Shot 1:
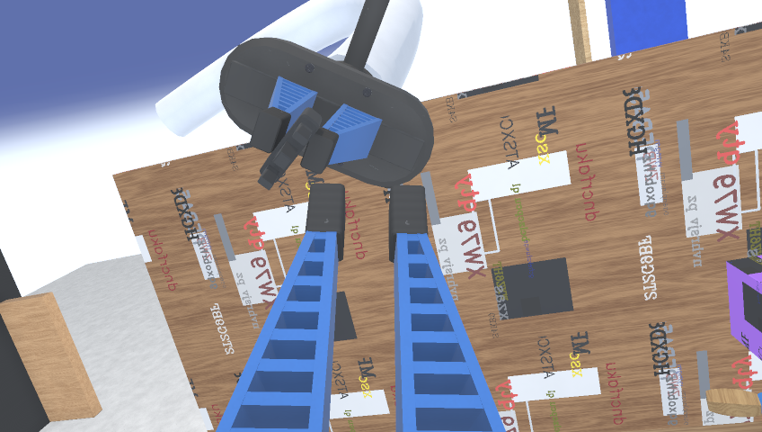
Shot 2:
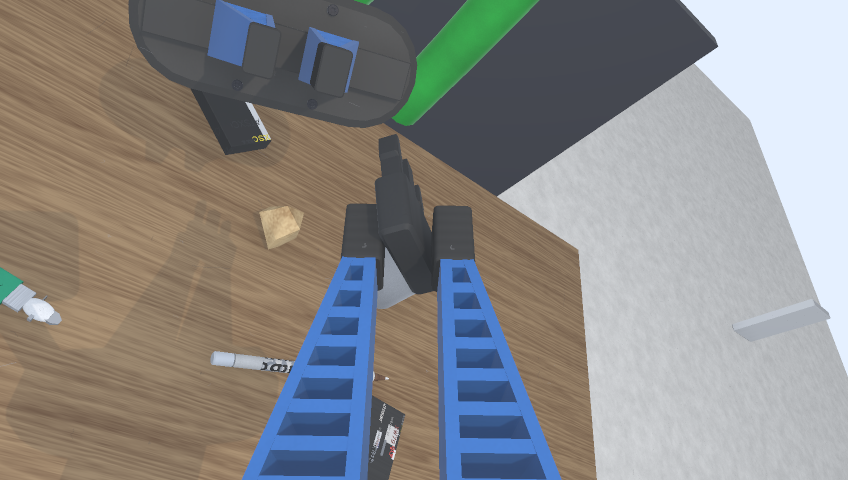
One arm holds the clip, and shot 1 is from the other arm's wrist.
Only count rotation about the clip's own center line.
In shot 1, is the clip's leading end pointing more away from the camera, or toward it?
toward

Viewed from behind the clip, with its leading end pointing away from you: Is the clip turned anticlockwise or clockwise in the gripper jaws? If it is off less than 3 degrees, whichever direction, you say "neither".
anticlockwise
